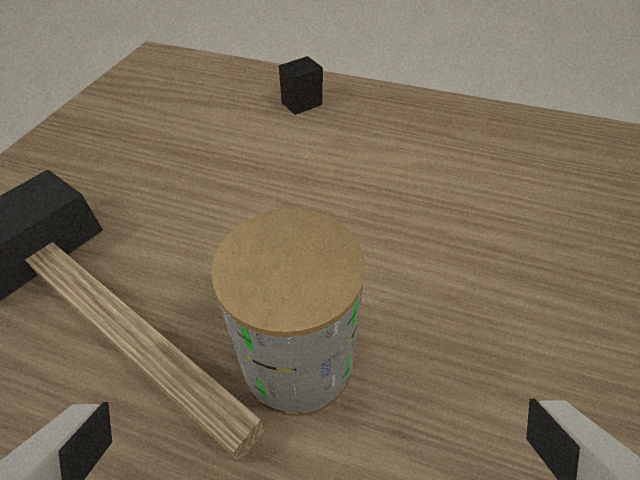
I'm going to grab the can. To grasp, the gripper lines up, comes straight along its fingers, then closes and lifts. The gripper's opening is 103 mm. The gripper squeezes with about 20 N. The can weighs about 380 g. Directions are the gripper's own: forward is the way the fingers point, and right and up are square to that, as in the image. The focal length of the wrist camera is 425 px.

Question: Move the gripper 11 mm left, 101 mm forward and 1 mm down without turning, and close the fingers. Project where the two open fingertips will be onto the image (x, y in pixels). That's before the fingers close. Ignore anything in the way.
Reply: (188, 299) and (401, 297)

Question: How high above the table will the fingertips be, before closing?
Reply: 100 mm

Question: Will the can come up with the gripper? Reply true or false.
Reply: true

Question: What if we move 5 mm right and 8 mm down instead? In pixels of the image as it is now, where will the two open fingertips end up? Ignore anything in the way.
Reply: (135, 450) and (545, 447)

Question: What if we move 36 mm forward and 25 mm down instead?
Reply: (168, 424) and (470, 422)

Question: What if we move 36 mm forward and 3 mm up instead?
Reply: (163, 349) and (474, 347)
